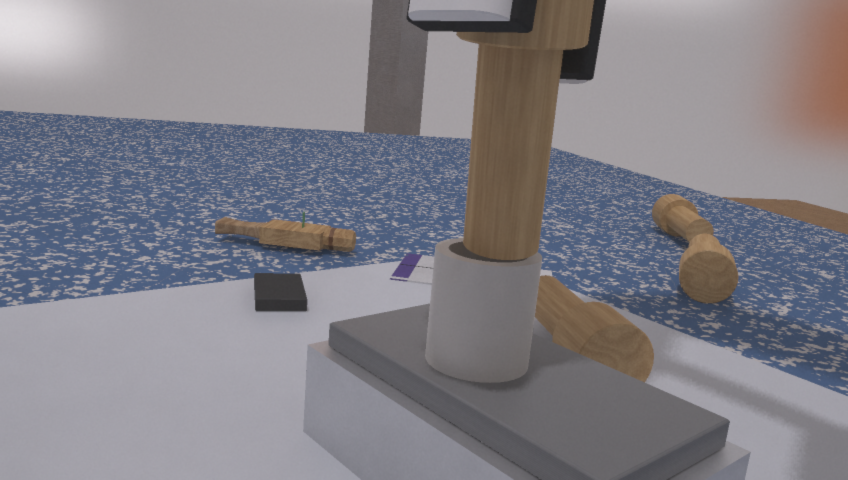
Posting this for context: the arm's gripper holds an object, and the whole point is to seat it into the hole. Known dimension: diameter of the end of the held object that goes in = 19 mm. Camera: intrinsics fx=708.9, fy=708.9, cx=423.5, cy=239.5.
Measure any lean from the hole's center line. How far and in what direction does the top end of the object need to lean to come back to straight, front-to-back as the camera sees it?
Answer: 9° away from the camera
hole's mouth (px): (488, 251)
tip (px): (500, 244)
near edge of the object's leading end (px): (499, 259)
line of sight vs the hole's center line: 76°
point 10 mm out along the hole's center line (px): (492, 212)
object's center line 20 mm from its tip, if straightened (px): (509, 165)
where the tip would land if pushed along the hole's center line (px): (499, 253)
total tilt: 9°
